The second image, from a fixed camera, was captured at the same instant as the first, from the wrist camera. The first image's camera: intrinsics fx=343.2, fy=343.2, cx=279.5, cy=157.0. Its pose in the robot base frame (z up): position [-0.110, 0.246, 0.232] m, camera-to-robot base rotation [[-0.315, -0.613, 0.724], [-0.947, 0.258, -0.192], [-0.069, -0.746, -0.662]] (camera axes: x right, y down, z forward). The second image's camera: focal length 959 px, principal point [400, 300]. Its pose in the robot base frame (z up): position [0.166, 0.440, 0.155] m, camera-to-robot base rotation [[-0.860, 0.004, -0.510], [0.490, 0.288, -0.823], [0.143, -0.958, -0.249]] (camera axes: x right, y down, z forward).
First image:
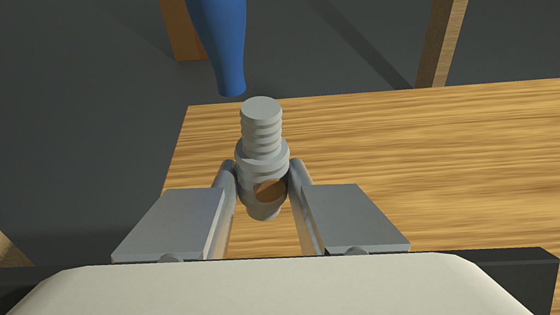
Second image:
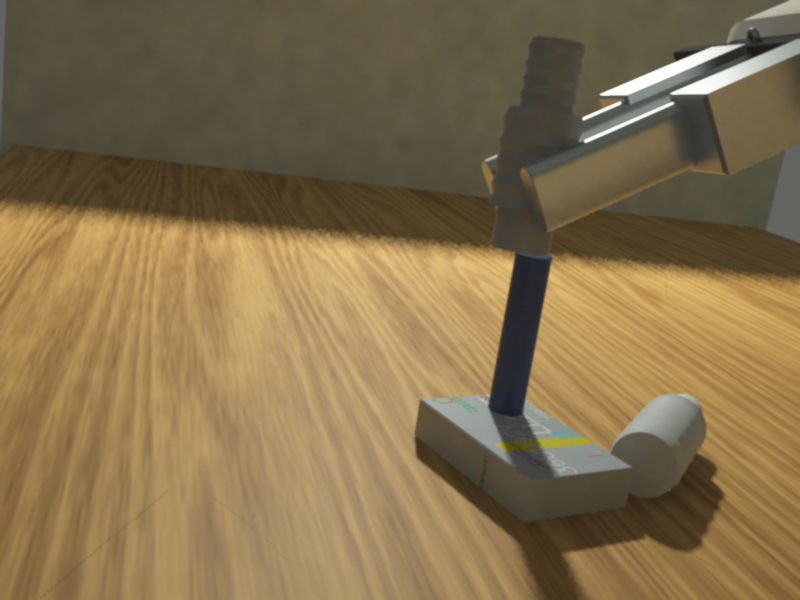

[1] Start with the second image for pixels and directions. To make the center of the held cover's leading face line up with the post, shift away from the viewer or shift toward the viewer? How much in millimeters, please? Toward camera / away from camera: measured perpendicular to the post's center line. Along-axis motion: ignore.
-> Away, 58.2 mm

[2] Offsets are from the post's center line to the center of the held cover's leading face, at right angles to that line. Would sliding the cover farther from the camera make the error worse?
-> No

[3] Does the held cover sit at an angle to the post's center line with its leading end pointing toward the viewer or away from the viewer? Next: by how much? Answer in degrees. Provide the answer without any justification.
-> Toward, 5.5°
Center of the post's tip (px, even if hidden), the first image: [382, 261]
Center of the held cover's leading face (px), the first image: [263, 207]
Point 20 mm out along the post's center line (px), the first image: [389, 234]
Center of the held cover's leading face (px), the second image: [519, 250]
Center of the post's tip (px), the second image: [534, 254]
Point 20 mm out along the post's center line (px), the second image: [544, 197]
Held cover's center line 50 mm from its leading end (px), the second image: [552, 72]
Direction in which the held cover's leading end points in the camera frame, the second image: [-0.16, 0.97, 0.16]
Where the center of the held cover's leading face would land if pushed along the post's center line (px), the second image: [512, 288]
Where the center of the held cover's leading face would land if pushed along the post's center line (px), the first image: [265, 221]
